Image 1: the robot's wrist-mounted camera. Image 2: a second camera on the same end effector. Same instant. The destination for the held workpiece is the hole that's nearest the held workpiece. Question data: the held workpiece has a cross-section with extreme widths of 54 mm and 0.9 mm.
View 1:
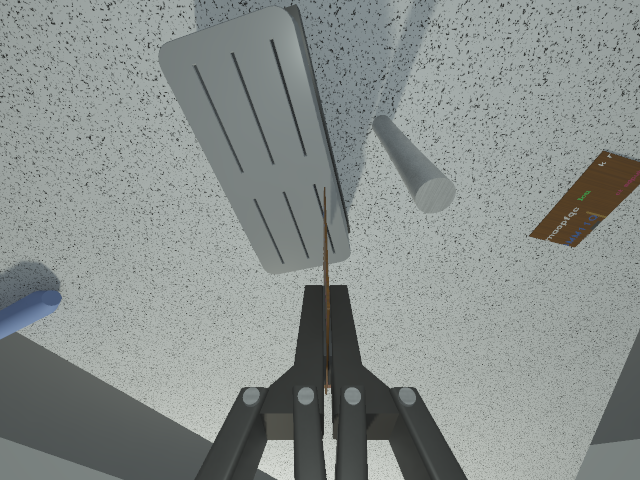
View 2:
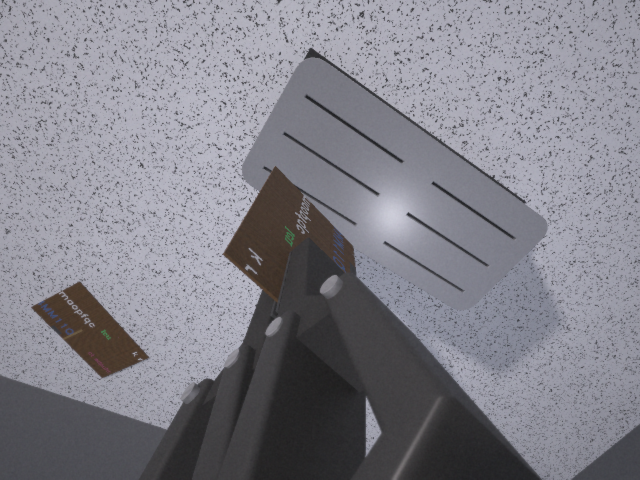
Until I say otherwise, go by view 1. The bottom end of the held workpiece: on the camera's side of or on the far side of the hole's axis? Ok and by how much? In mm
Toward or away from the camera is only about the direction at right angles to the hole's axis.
3.0 mm to the camera's side
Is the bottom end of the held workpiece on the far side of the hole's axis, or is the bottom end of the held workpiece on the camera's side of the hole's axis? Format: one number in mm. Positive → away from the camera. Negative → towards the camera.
-3.0
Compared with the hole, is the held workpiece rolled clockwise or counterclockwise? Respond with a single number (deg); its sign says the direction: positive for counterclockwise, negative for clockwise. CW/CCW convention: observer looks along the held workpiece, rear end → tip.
-15
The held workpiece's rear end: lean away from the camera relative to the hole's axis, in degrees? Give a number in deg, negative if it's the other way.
0
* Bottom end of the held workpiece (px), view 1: [324, 227]
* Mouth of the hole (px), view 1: [325, 221]
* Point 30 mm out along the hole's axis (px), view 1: [326, 249]
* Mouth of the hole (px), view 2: [311, 197]
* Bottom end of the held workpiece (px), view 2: [315, 208]
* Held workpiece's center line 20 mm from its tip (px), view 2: [313, 224]
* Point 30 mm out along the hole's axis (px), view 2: [307, 219]
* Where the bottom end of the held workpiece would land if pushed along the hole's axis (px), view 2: [316, 200]
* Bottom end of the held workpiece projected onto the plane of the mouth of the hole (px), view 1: [323, 217]
